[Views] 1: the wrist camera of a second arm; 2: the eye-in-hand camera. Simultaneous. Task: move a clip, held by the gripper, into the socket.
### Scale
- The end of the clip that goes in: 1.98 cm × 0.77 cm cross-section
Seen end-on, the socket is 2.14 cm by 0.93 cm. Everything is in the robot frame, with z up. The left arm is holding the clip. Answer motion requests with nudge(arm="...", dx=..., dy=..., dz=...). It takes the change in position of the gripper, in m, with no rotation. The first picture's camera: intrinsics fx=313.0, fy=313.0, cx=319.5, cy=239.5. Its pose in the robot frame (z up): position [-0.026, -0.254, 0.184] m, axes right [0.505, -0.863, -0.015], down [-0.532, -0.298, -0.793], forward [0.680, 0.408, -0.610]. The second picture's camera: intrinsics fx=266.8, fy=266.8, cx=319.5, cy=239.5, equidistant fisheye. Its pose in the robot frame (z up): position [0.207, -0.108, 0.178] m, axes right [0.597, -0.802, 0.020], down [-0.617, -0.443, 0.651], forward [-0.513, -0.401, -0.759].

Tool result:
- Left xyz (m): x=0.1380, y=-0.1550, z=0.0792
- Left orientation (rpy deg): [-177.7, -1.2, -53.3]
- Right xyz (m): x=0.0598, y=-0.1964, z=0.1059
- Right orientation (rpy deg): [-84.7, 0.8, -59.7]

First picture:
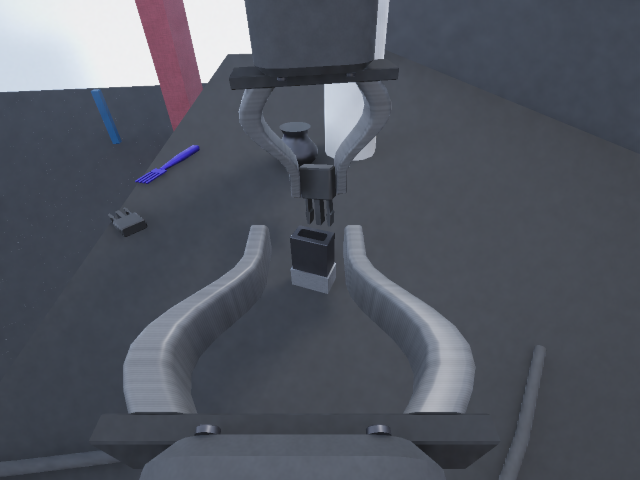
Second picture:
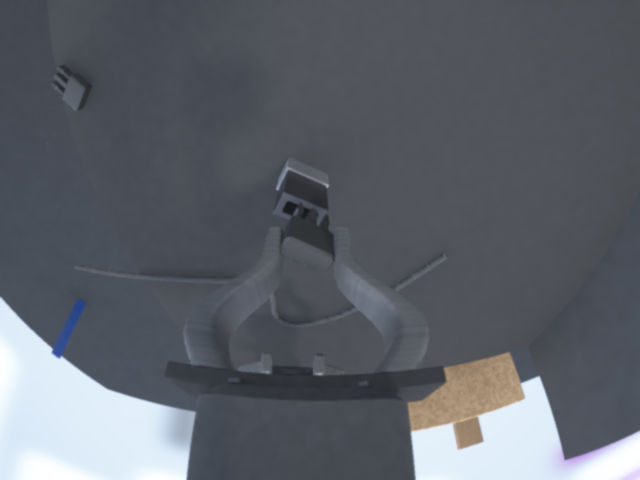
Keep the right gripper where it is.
nudge(arm="right", dx=0.0000, dy=0.0000, dz=0.0000)
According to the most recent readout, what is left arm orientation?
[-177.7, -1.2, -53.3]
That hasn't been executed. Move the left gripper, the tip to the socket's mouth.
nudge(arm="left", dx=-0.0069, dy=0.0030, dz=-0.0072)
